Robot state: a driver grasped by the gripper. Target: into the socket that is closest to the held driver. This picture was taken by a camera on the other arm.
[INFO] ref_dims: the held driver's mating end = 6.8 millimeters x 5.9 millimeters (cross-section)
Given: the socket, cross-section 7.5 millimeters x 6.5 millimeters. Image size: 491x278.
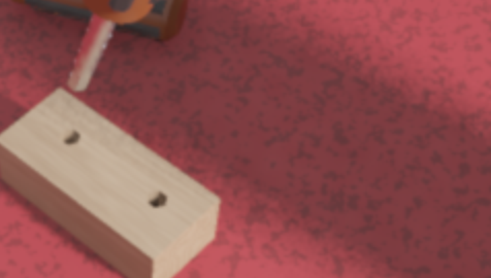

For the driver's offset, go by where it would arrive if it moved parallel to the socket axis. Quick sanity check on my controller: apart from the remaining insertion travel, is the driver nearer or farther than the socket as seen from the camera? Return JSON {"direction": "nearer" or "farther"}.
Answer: {"direction": "farther"}
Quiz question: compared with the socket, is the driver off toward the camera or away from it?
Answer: Away from it
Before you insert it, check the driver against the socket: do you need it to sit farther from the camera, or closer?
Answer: Closer
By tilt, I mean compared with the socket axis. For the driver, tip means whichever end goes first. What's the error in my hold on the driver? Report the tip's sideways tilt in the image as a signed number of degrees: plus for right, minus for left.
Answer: -12.6°
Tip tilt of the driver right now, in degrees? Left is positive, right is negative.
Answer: +12.6°
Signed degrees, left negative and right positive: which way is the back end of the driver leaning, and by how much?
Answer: +12.6°
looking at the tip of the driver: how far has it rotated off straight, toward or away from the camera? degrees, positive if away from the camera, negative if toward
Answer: +16.0°
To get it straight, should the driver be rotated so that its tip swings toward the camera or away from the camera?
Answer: Toward the camera
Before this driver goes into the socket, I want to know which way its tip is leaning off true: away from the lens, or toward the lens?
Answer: Away from the lens
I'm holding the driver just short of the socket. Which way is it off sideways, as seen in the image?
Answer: Right.
